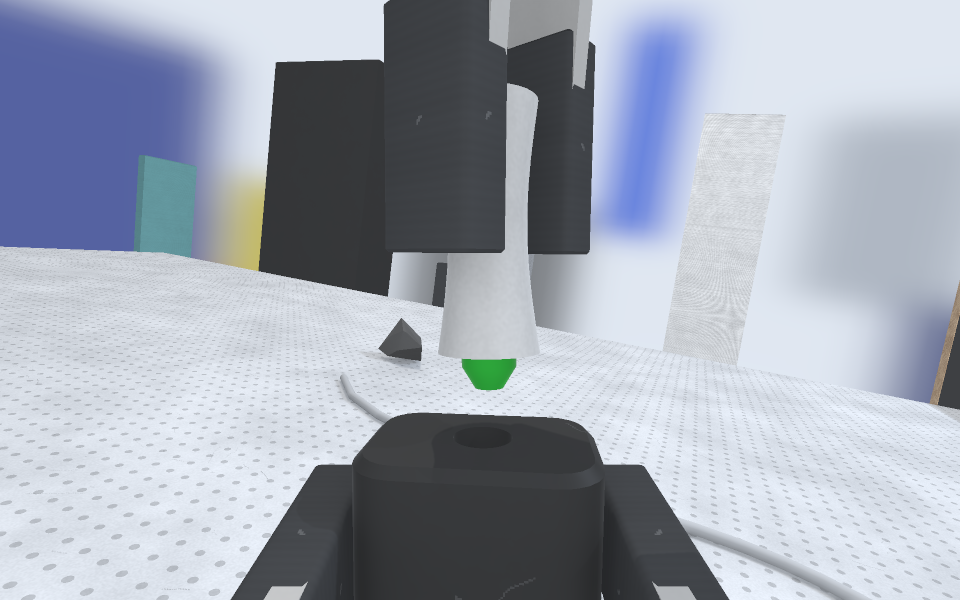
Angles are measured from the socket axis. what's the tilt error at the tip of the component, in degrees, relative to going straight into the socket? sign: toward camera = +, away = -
+3°

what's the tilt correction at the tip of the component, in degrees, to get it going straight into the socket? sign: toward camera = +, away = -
-3°

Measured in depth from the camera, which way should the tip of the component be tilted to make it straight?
Away from the camera

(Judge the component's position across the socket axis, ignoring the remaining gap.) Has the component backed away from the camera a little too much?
Yes

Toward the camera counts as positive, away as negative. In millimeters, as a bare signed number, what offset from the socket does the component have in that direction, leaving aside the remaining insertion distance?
-5

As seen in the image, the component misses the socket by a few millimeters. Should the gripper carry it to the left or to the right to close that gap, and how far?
To the left, 1 mm

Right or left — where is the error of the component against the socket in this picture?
Right
